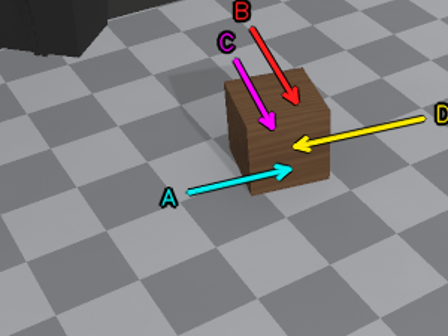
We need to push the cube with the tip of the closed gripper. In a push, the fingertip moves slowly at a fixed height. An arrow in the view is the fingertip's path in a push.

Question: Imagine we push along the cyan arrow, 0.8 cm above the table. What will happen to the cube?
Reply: It slides, and turns counterclockwise by about 55° (seen from above).
